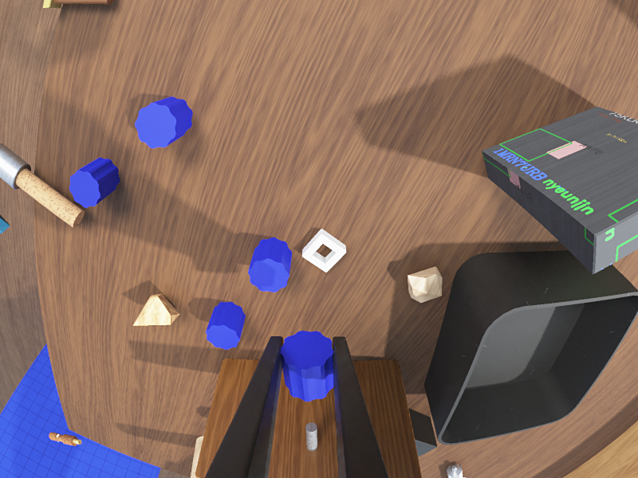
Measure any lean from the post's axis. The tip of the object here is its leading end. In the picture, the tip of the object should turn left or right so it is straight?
left
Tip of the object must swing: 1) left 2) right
1
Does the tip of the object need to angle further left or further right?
Further left
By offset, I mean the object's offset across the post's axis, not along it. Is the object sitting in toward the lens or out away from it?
in
